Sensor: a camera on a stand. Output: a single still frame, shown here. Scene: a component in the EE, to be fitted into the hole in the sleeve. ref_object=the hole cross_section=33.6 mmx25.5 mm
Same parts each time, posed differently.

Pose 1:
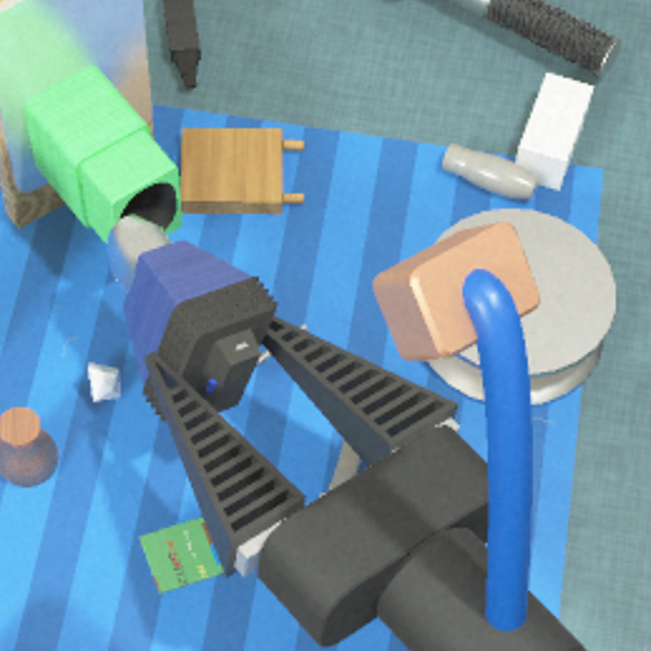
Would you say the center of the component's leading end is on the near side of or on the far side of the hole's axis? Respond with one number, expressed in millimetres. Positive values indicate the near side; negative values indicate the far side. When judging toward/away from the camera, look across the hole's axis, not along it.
18.4
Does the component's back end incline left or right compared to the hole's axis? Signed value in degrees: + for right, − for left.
-3
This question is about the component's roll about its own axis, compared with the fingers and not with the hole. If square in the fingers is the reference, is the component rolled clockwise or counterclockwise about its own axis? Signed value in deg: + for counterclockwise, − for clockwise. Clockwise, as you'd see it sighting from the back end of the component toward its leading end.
-8
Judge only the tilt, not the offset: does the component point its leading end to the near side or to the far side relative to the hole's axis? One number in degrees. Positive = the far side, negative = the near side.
-2
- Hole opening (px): (148, 215)

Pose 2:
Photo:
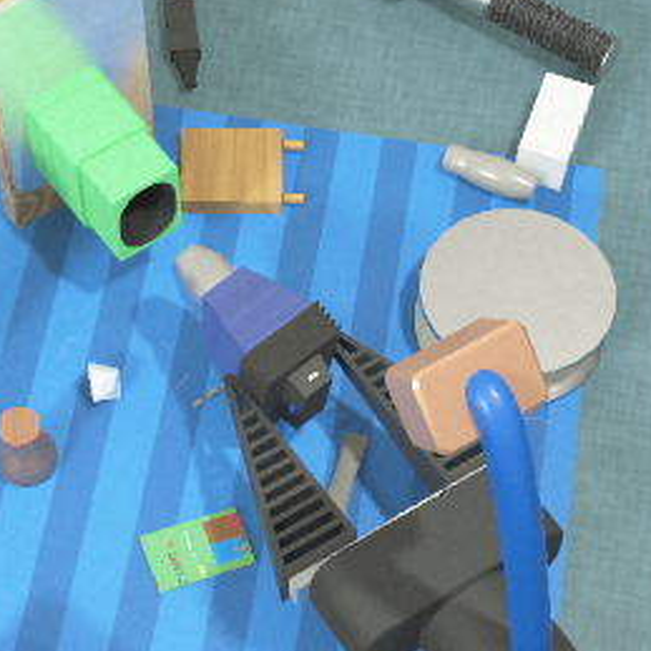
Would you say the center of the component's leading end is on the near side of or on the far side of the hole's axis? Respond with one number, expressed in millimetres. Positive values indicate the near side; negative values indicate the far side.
-5.7
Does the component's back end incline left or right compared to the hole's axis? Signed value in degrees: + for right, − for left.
2
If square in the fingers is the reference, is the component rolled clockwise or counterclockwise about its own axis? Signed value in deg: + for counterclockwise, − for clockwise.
-1
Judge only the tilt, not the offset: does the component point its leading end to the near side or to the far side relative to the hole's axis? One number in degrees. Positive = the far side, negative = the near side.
-10
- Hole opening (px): (148, 215)

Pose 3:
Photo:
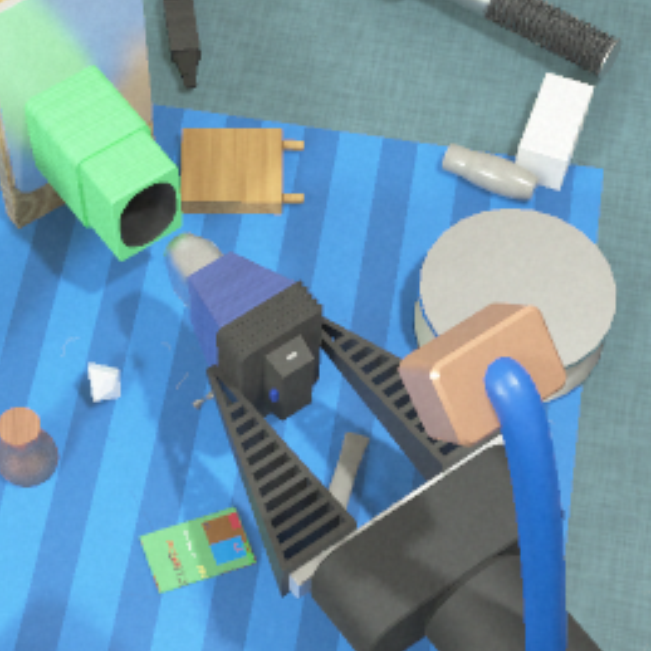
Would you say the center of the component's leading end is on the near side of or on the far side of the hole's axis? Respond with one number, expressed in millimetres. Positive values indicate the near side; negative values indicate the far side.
1.3
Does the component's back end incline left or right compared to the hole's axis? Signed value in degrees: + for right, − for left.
0
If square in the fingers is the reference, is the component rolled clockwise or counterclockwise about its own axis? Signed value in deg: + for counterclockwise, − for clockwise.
0
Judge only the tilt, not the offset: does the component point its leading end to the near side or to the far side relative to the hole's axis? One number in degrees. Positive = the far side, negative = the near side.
0
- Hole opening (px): (148, 215)

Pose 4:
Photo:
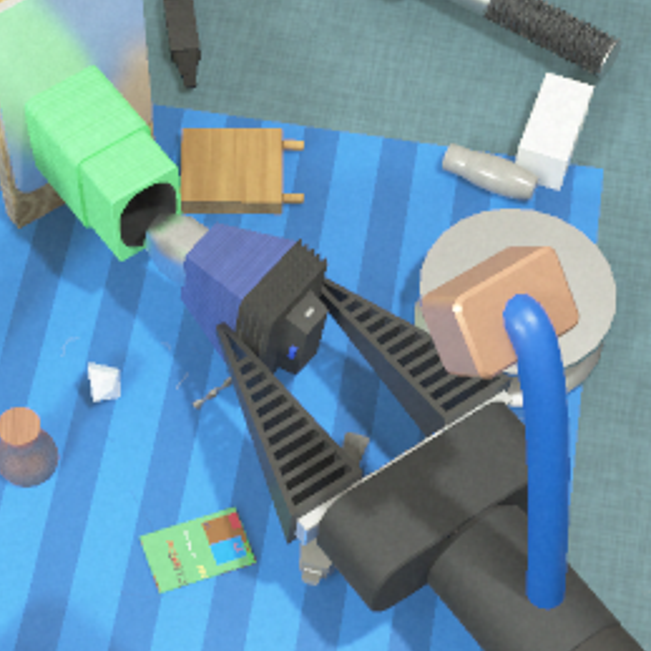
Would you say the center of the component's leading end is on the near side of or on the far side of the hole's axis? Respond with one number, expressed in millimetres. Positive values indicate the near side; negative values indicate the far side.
-5.2
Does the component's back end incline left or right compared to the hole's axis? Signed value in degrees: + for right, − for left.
13
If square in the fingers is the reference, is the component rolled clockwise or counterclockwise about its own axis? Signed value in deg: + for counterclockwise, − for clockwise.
-1
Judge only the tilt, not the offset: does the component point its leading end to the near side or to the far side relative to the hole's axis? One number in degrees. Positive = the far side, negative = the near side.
-11
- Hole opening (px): (148, 215)

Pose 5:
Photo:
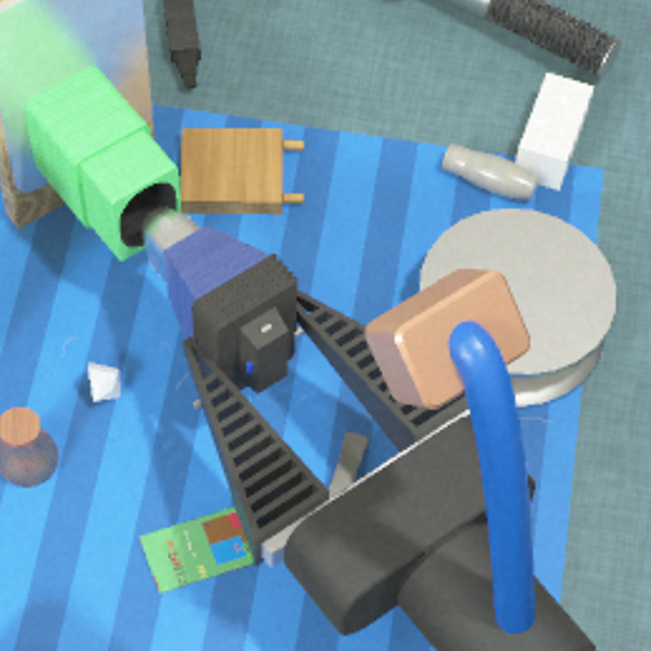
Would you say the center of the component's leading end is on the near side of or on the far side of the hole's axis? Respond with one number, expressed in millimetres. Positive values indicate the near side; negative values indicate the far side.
0.0
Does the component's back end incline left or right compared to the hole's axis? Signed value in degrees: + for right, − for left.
0
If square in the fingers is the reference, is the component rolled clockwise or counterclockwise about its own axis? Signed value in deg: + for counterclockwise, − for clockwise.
0
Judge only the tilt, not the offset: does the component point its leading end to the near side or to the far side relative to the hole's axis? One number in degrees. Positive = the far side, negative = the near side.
0
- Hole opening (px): (148, 215)

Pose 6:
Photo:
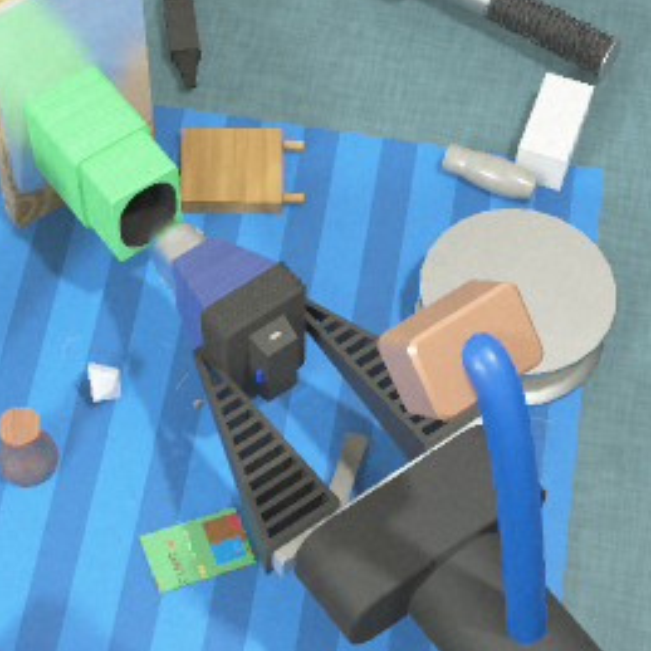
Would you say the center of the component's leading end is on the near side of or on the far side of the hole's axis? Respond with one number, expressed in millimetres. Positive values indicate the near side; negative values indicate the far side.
-2.0
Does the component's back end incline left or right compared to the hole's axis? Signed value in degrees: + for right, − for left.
1
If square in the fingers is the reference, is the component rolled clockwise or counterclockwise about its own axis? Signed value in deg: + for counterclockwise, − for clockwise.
0
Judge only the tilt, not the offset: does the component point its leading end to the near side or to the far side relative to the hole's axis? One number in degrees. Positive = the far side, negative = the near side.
1
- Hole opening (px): (148, 215)
